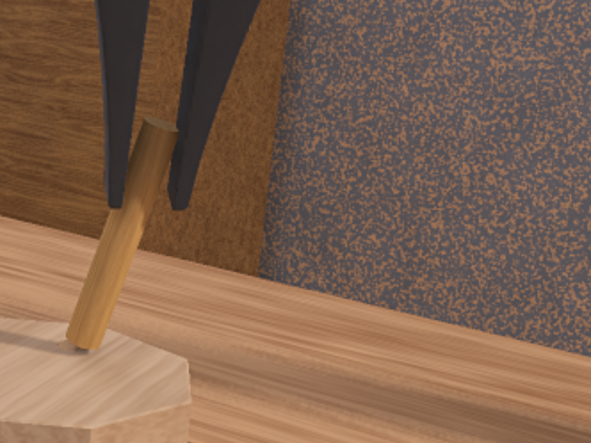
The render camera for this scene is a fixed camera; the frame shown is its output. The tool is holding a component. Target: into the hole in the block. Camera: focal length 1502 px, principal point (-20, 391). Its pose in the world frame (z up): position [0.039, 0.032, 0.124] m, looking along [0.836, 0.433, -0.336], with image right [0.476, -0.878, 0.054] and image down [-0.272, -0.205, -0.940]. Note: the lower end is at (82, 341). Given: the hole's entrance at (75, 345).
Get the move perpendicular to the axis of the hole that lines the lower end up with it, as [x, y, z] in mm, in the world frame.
[4.5, 3.9, 0.0]

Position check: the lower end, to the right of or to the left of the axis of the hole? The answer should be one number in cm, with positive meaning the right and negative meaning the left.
0.18

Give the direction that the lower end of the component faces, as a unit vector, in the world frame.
[-0.02, 0.26, -0.96]

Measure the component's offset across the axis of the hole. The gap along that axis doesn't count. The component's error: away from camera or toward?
Toward the camera.

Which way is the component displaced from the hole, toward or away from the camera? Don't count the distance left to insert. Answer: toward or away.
toward

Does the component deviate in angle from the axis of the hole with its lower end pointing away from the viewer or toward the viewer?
away

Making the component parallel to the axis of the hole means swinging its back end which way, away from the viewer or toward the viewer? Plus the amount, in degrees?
away, 5°

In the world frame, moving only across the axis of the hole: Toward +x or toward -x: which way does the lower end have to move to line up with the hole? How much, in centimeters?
+x, 0.45 cm

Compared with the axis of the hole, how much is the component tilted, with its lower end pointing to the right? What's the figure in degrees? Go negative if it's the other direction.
-14

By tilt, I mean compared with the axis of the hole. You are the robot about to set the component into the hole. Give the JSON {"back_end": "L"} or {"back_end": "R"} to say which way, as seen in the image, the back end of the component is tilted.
{"back_end": "R"}
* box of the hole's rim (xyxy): [57, 339, 93, 351]
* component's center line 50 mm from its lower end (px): (149, 160)
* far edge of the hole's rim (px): (75, 339)
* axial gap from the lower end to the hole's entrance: 0.31 cm
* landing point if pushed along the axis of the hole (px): (81, 352)
